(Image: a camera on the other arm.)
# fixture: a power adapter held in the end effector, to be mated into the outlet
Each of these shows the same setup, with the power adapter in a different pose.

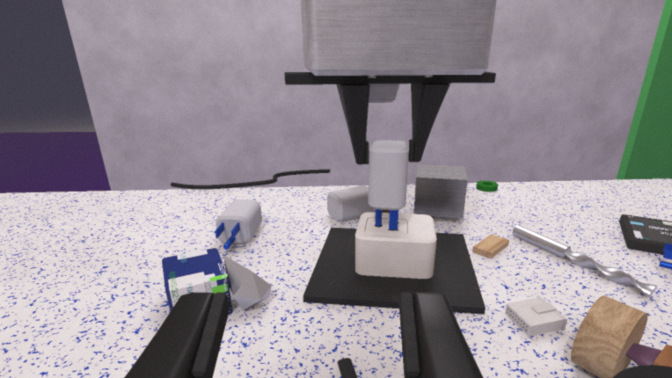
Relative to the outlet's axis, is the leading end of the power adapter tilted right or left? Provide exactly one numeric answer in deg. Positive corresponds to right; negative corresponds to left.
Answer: 0
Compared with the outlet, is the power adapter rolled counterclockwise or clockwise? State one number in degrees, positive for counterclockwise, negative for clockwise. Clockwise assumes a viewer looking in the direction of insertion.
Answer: 0
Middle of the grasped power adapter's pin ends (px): (386, 225)
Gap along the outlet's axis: 0 mm

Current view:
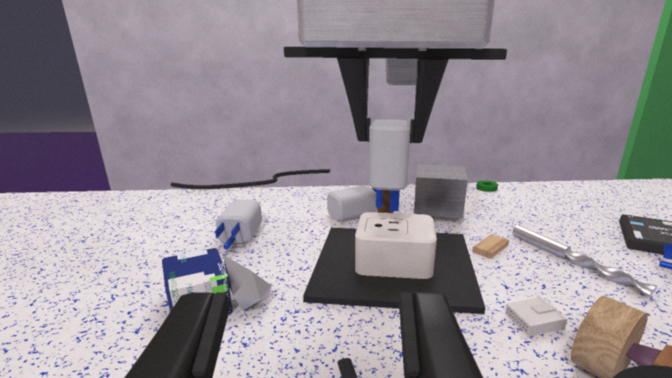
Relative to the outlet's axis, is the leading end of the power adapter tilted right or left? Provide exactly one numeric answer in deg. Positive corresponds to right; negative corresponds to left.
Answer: 0
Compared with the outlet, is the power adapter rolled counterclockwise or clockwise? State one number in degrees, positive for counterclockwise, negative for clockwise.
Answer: 0
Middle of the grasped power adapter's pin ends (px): (387, 207)
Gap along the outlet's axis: 14 mm

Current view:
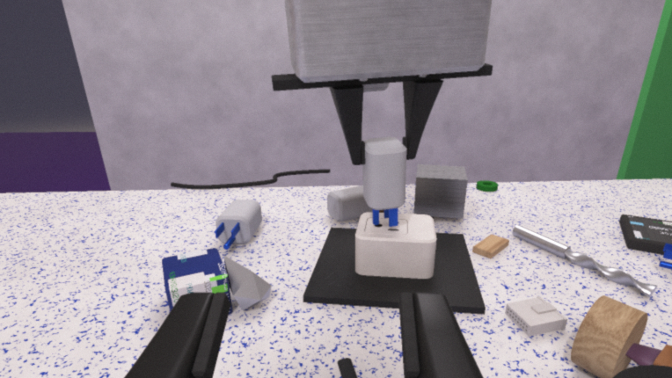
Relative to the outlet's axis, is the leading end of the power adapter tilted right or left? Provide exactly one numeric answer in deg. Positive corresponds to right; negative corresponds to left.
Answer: 2
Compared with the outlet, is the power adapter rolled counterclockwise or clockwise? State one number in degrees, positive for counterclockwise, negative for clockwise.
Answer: 18
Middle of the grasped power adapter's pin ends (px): (383, 222)
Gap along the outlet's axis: 3 mm

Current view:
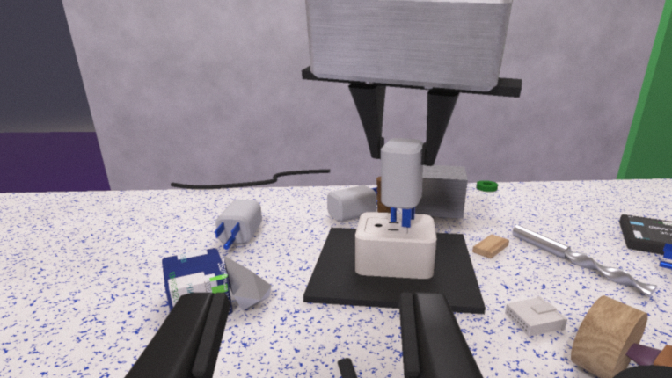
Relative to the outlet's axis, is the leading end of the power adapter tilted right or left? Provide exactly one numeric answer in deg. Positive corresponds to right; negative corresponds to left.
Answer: 2
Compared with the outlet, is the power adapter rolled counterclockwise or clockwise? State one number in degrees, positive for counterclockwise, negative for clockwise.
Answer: -13
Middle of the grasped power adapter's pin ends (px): (401, 222)
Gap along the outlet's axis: 1 mm

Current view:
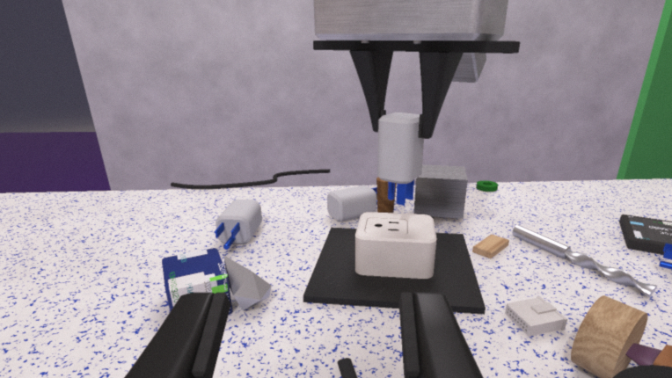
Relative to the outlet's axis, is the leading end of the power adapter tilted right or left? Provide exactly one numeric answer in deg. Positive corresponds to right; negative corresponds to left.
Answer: 0
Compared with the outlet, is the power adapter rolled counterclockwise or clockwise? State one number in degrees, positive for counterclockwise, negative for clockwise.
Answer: -27
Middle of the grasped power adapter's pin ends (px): (398, 200)
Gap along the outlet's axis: 18 mm

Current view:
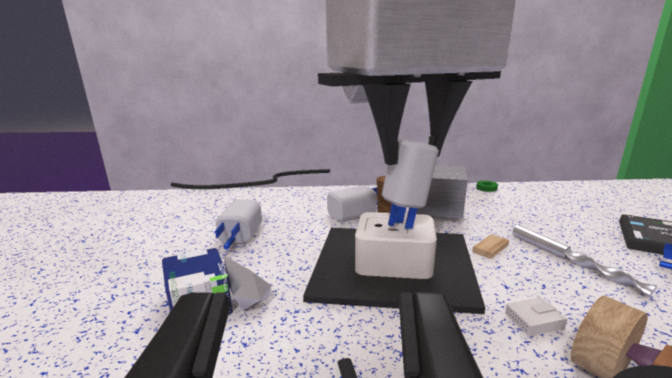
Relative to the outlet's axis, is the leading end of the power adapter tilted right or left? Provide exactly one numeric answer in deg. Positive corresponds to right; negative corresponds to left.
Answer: -9
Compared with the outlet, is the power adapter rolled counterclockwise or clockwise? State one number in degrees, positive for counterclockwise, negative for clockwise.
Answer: 32
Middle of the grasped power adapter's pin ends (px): (397, 225)
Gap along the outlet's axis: 2 mm

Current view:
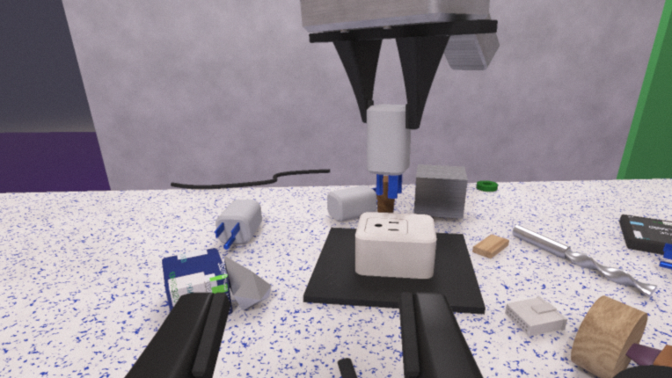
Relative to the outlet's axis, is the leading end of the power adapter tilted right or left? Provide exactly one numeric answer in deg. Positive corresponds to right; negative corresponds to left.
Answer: 1
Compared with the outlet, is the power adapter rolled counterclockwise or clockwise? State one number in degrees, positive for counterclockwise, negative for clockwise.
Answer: -12
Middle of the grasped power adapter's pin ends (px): (387, 195)
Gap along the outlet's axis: 25 mm

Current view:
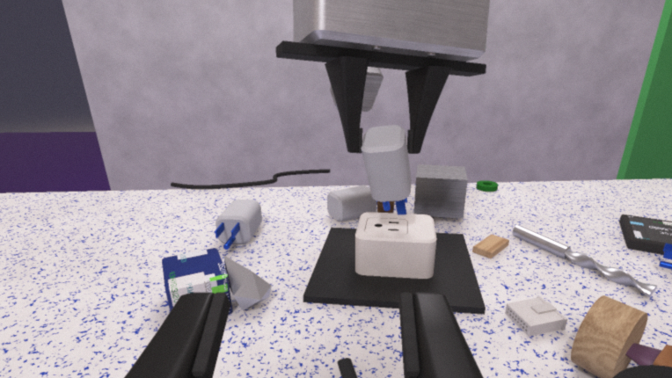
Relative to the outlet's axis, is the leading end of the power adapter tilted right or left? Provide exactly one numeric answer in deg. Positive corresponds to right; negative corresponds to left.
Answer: 10
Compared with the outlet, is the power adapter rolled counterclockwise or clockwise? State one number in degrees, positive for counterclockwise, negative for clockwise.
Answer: -4
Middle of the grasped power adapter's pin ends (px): (395, 208)
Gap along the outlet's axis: 14 mm
